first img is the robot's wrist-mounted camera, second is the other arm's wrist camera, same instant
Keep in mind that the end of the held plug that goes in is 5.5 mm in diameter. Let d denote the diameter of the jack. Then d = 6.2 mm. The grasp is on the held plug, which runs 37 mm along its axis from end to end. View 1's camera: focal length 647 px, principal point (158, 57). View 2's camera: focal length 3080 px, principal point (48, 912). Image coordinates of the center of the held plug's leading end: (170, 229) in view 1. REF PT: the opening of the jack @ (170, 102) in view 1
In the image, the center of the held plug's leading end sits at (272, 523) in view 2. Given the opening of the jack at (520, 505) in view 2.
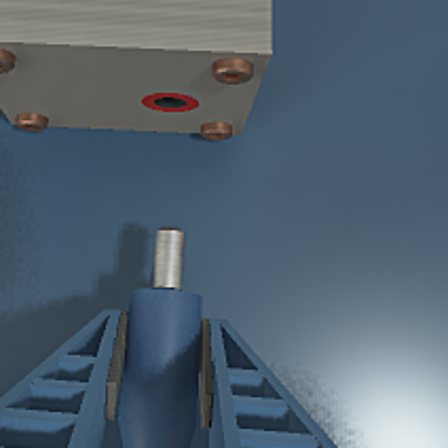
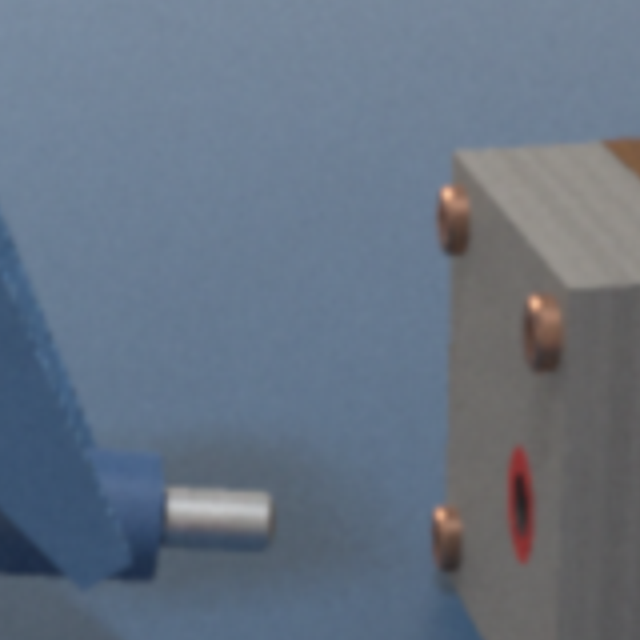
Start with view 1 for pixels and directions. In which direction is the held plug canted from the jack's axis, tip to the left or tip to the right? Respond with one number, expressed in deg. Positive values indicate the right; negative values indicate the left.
1
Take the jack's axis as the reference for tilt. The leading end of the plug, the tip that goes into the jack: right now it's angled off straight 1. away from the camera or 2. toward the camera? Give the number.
1
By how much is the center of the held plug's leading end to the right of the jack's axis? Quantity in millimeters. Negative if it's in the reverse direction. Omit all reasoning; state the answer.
1.1
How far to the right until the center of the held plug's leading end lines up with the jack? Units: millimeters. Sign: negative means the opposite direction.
-1.1
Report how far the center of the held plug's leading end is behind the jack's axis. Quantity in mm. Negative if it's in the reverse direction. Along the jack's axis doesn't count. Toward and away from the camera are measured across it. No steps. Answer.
-0.2
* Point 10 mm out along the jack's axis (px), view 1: (167, 154)
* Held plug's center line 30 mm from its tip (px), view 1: (157, 426)
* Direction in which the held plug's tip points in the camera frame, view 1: [0.08, -0.86, 0.50]
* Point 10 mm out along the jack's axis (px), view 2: (415, 512)
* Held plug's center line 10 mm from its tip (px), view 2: (165, 517)
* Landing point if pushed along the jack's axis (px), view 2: (523, 506)
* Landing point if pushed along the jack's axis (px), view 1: (176, 102)
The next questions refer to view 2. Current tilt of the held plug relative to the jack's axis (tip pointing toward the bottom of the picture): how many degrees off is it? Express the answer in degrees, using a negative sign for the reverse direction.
7
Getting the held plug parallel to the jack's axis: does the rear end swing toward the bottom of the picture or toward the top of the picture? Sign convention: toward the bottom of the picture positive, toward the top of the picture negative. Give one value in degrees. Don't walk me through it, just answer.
7
